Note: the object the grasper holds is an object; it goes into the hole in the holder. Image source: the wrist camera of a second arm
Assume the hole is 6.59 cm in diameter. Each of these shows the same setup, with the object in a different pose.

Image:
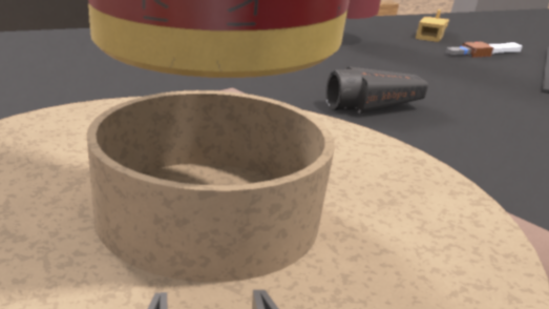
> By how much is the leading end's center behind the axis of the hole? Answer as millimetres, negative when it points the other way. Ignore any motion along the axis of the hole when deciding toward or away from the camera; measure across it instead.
0.3

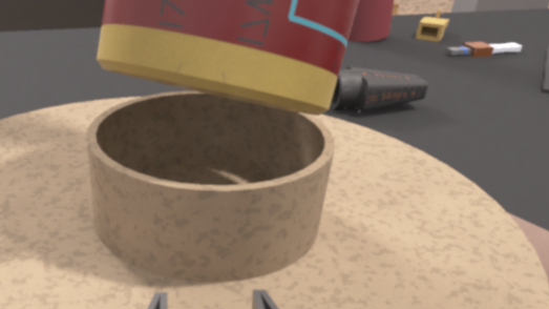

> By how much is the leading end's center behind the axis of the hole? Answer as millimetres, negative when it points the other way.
0.1

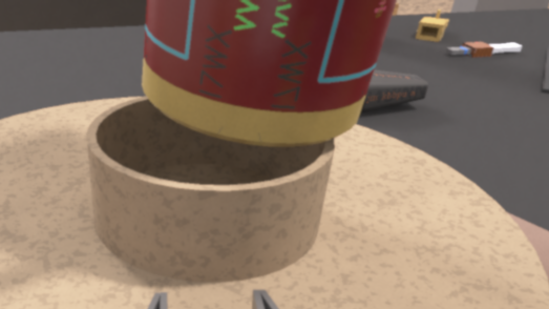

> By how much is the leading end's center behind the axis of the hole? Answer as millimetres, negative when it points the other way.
12.1

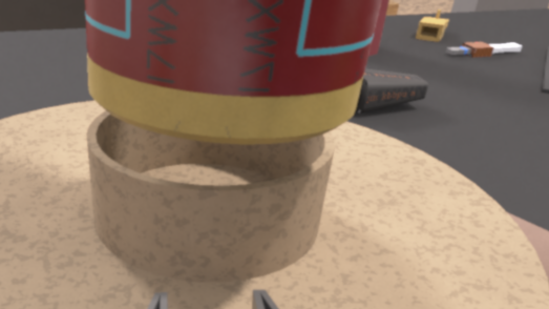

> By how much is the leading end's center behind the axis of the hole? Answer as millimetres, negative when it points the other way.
-18.1

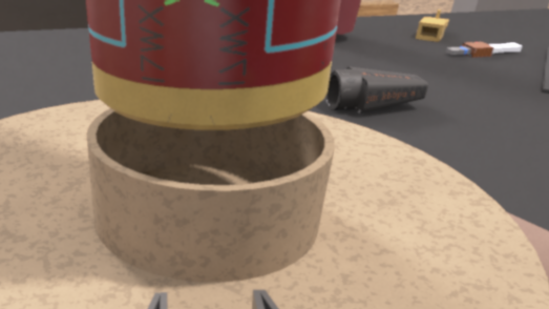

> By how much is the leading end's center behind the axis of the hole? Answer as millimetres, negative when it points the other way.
3.1

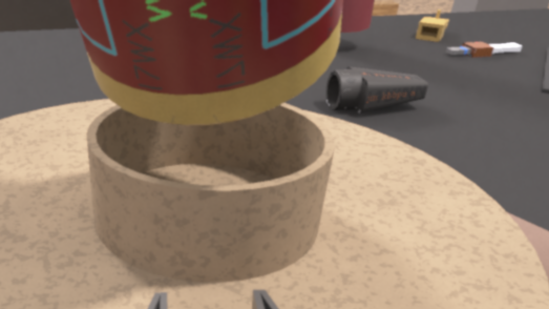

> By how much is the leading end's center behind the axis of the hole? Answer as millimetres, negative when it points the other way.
0.1

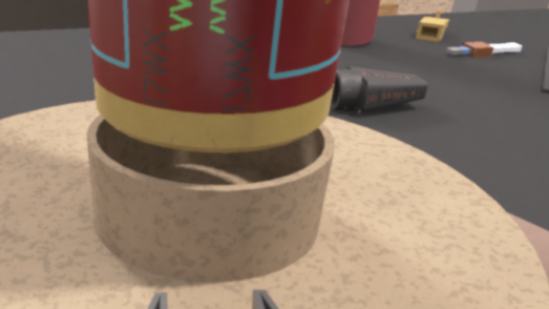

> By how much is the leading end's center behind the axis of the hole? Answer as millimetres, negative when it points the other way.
0.0
